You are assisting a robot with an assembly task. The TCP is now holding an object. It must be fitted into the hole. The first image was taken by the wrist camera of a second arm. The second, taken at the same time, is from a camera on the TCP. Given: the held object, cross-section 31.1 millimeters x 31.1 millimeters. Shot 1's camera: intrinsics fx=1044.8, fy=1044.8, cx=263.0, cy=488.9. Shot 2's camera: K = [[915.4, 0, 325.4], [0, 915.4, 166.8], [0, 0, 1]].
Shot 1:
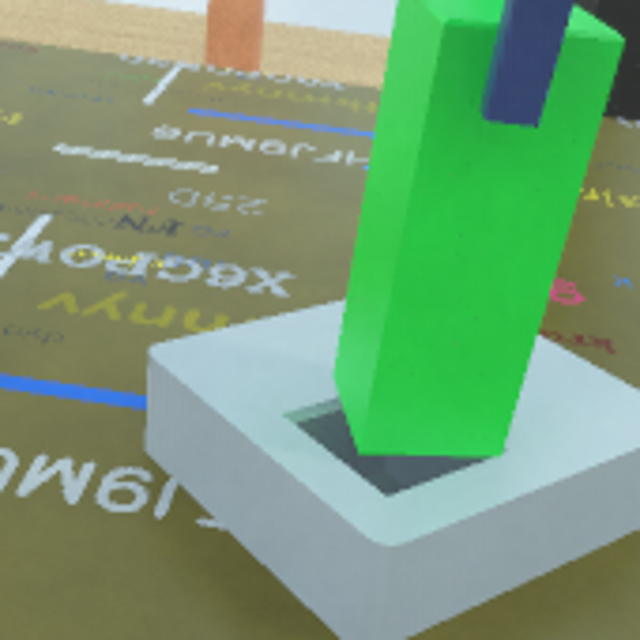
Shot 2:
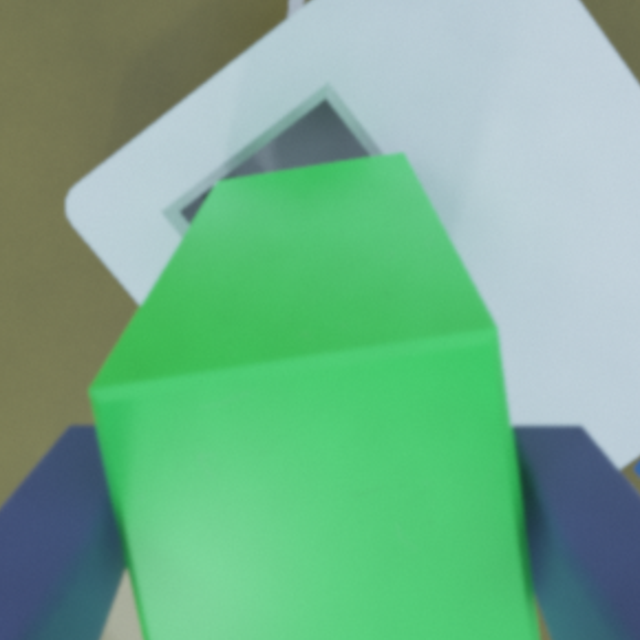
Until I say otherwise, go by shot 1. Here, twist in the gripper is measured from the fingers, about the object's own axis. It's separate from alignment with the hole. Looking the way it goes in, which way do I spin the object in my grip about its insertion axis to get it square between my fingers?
Clockwise
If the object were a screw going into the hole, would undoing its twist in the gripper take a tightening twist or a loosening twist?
It would take a tightening twist of 9 degrees.
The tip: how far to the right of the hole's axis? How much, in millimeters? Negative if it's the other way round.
+3.3
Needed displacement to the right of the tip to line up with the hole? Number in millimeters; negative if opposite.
-3.3
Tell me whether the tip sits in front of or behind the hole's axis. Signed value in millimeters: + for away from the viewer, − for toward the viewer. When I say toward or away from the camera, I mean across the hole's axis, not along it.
+3.3
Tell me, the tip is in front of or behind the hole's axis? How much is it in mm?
3.3 mm behind
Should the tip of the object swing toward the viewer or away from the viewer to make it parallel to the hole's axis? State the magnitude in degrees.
1° toward
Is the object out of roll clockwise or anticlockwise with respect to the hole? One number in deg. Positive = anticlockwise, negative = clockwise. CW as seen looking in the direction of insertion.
-28
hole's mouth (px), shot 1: [394, 432]
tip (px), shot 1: [412, 417]
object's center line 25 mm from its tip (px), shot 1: [435, 316]
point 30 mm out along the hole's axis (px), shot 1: [418, 308]
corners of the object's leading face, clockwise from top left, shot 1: [336, 381], [458, 385], [495, 457], [361, 454]
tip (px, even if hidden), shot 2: [325, 255]
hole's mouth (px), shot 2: [309, 229]
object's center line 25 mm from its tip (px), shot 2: [325, 302]
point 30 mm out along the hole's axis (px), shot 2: [310, 277]
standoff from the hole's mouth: 2.6 mm
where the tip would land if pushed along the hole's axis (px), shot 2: [325, 251]
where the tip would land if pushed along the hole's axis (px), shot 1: [410, 427]
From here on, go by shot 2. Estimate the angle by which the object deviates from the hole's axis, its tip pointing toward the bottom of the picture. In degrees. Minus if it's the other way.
-1
